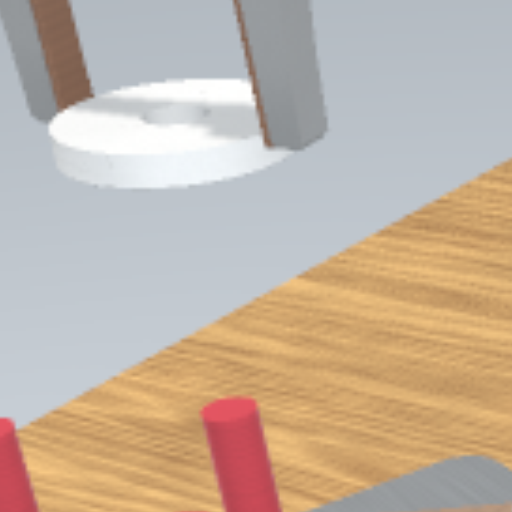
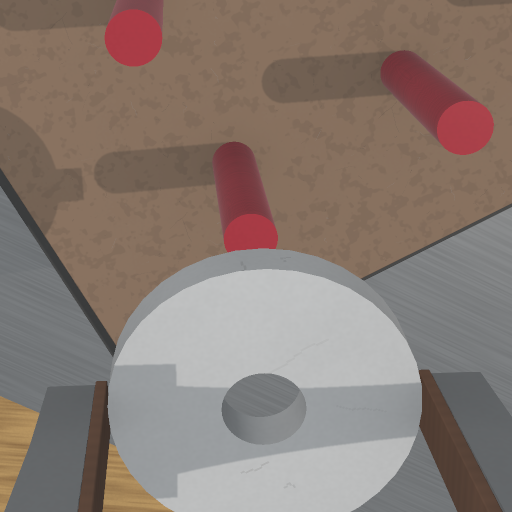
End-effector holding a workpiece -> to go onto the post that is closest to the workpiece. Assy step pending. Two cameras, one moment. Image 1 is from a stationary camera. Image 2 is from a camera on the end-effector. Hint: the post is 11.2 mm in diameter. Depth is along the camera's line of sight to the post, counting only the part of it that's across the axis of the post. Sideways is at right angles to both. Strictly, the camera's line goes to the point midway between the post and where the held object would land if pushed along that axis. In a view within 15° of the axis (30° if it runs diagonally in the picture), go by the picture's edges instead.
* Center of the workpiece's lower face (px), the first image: (181, 149)
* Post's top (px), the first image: (229, 408)
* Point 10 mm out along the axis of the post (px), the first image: (218, 364)
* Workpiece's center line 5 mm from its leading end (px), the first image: (176, 123)
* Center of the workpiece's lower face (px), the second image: (260, 383)
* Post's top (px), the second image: (250, 239)
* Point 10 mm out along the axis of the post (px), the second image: (255, 258)
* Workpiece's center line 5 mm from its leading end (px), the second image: (263, 402)
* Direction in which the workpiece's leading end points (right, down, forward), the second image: [0.03, -0.34, 0.94]
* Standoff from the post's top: 55 mm
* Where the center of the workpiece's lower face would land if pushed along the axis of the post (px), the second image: (234, 240)
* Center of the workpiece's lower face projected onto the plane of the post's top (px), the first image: (242, 410)
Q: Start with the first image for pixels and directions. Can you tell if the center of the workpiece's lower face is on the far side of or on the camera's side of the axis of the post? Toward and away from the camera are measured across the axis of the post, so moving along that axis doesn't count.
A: Camera's side
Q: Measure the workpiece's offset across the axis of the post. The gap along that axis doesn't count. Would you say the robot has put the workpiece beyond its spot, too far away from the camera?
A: No
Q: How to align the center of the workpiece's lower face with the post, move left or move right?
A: Left
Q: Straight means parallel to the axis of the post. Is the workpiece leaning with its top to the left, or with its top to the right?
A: Top to the right
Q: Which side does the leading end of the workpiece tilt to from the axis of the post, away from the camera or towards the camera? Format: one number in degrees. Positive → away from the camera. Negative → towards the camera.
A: -1.2
